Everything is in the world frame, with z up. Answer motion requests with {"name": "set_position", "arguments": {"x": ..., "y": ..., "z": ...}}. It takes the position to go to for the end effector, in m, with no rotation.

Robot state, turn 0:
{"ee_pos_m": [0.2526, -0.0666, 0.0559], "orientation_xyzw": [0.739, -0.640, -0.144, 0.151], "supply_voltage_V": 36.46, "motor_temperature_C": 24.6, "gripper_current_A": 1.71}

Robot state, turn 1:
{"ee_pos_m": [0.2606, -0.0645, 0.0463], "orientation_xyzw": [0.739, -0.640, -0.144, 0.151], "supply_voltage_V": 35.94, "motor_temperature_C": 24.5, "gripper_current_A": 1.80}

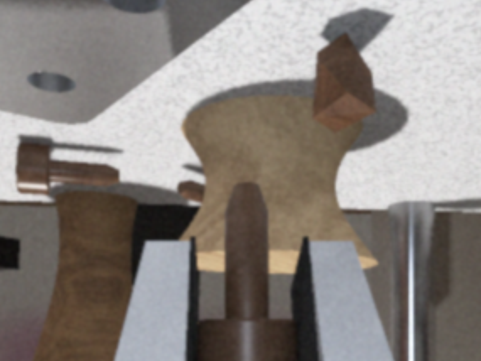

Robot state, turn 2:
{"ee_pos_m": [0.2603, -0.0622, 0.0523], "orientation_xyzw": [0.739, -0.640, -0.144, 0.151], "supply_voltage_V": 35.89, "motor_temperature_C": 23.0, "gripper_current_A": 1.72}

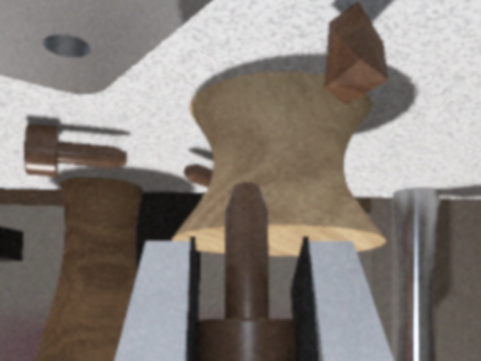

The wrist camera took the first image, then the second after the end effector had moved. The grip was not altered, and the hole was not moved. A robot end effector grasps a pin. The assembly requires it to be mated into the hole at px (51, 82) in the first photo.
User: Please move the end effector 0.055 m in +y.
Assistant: {"name": "set_position", "arguments": {"x": 0.2603, "y": -0.0072, "z": 0.0523}}

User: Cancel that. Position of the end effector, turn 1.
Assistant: [0.2606, -0.0645, 0.0463]
